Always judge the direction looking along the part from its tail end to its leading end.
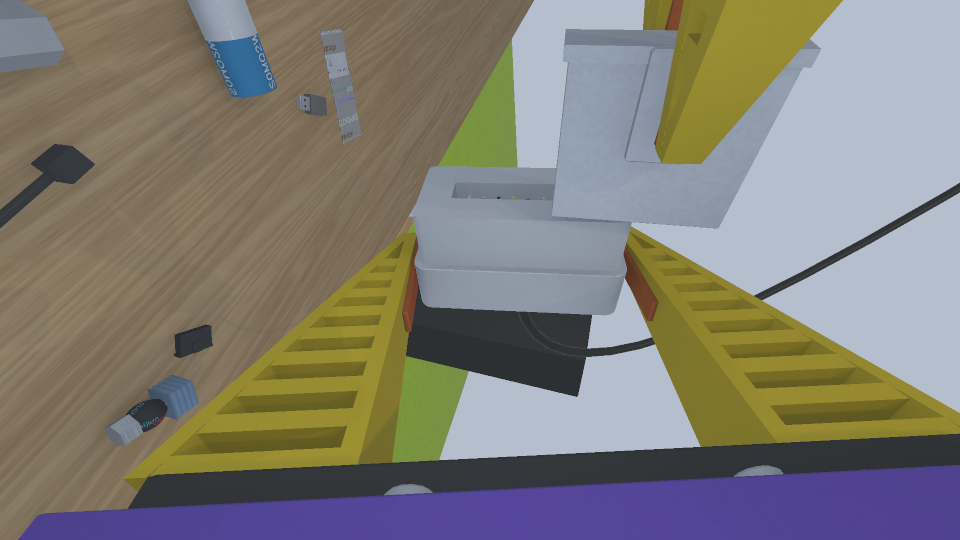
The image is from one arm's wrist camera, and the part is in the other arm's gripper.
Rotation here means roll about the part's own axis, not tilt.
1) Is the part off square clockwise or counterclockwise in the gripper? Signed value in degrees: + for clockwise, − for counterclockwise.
4
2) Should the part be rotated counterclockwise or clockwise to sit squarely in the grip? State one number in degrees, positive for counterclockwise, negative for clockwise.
4
